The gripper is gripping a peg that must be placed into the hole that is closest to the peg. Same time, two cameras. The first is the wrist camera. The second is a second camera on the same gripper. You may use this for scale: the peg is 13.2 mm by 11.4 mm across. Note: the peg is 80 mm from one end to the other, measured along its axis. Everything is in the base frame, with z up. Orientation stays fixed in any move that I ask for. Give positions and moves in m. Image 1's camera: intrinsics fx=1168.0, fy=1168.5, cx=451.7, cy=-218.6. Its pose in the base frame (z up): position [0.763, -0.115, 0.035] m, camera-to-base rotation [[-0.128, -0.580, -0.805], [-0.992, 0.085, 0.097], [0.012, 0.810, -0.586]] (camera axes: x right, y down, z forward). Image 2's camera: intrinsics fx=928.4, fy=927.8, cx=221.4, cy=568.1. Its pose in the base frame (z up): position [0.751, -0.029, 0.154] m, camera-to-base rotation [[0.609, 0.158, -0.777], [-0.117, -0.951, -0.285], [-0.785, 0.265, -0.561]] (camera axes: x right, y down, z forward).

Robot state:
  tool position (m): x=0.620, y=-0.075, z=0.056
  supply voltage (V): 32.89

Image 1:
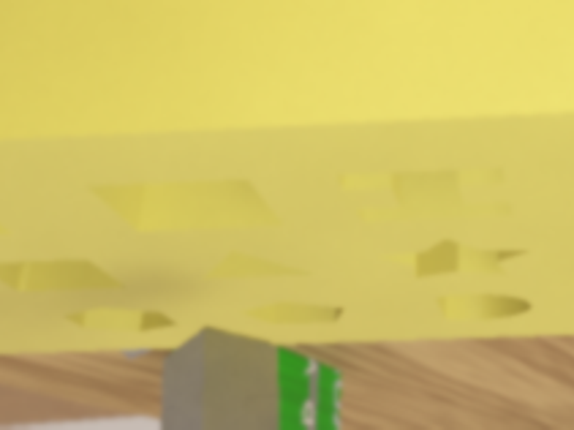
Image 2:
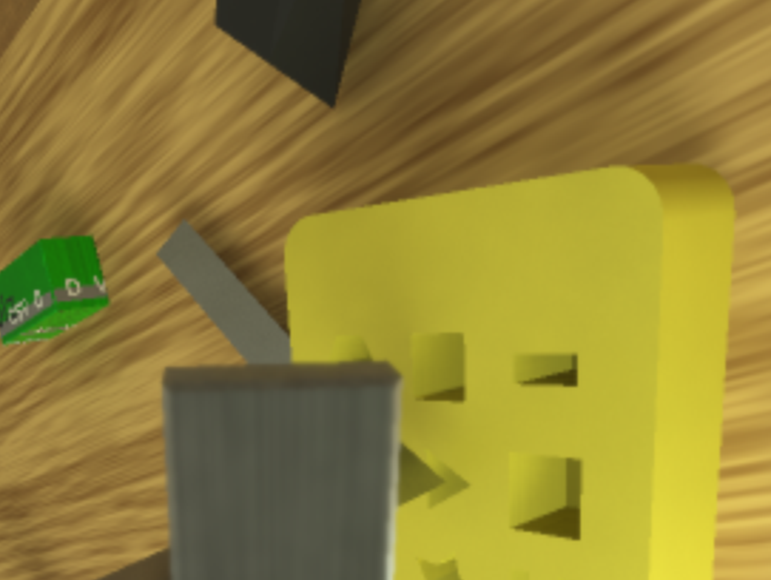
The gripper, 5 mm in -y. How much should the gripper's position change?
x=0.000, y=-0.005, z=0.000
